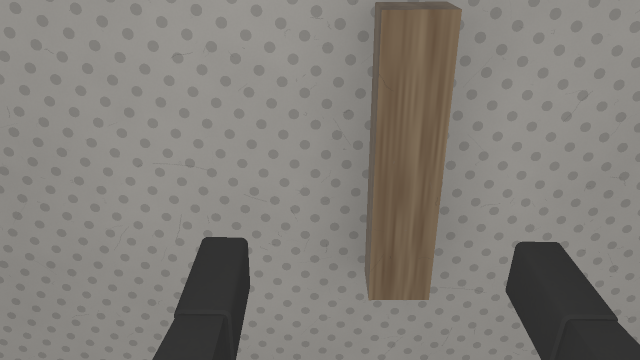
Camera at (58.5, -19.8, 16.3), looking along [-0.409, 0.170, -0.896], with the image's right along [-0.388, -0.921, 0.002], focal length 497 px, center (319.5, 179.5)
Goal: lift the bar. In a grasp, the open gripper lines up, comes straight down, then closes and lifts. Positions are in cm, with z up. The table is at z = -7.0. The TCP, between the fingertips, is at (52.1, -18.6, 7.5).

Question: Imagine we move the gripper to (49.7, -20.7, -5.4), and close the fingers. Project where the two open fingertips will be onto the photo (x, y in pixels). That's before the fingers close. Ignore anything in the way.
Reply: (348, 120) and (470, 122)

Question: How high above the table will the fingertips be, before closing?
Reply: 1.6 cm

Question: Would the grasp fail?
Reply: No

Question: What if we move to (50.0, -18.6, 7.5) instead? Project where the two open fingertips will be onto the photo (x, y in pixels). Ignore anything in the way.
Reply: (293, 331) and (533, 334)

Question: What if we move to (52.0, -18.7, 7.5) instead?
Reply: (258, 263) and (518, 267)

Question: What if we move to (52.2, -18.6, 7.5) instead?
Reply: (246, 258) and (507, 262)
